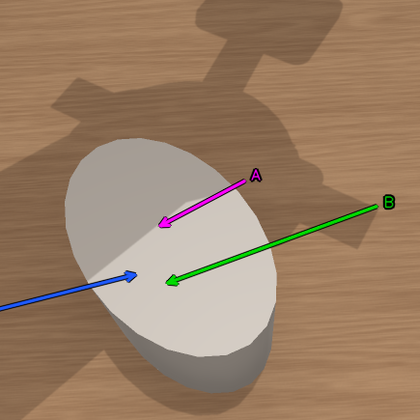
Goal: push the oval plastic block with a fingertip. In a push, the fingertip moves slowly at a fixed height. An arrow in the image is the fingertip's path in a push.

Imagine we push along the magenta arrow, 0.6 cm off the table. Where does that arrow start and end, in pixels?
From [244, 181] to [160, 225]

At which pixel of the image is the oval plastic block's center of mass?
[176, 268]

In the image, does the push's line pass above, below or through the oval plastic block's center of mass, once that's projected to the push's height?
Above it

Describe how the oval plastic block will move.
It slides, and turns counterclockwise by about 25° (seen from above).
